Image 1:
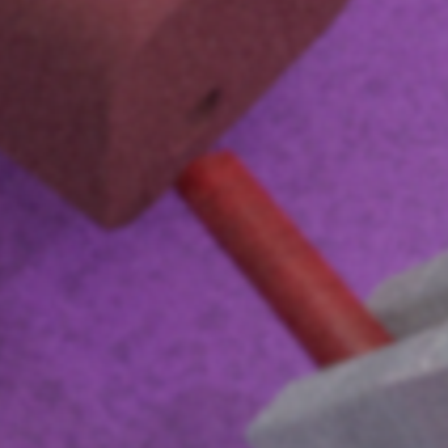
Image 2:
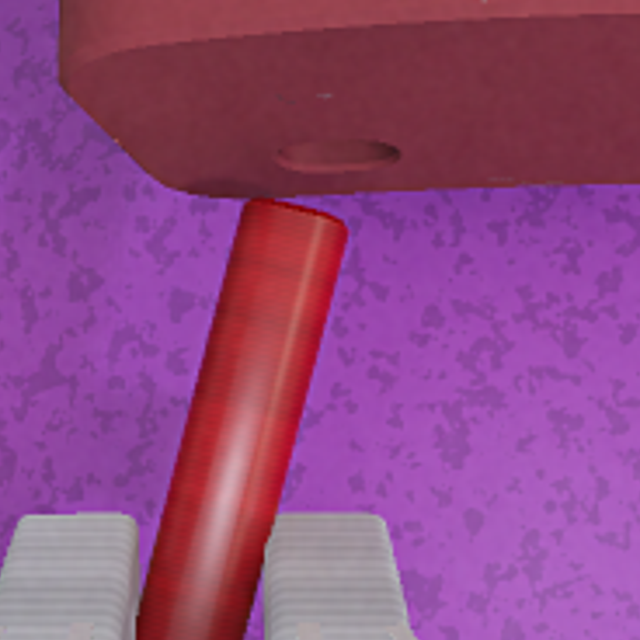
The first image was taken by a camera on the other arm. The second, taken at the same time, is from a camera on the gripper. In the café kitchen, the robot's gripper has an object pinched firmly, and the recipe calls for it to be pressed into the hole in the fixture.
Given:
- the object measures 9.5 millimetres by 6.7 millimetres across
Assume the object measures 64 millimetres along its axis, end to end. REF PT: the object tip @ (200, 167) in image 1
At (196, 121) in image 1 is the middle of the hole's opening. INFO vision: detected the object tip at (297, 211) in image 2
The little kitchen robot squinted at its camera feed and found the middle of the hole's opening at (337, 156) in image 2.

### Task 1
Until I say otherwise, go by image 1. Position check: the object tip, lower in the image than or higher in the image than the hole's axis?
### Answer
lower
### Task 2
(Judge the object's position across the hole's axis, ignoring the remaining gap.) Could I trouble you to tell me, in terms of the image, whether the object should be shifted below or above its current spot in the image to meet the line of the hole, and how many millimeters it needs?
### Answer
Above, 4 mm
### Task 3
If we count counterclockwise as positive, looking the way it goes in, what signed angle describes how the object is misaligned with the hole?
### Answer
-14°
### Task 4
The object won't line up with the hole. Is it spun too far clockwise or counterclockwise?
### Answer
It's spun 14° too far clockwise.
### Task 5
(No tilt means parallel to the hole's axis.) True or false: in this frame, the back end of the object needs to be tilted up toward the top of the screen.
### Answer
True
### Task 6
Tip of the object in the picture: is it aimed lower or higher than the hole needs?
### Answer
higher
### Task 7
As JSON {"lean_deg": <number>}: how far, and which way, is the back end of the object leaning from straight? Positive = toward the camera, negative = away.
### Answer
{"lean_deg": 7}
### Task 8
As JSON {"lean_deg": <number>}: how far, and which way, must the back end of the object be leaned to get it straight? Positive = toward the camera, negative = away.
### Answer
{"lean_deg": -7}
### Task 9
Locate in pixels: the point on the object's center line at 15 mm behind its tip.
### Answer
(274, 255)
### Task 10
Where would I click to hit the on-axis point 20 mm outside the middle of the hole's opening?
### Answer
(325, 209)
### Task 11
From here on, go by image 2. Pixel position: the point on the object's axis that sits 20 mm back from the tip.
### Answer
(239, 434)
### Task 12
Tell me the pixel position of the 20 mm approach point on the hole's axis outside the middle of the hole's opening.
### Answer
(340, 387)
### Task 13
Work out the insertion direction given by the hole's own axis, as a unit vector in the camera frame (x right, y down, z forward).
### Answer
[0.00, -1.00, 0.00]
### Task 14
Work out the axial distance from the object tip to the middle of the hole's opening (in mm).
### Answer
4
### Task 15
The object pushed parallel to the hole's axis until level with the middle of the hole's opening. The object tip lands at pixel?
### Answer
(297, 167)
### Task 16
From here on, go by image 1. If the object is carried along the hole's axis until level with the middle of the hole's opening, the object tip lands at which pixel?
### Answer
(175, 150)
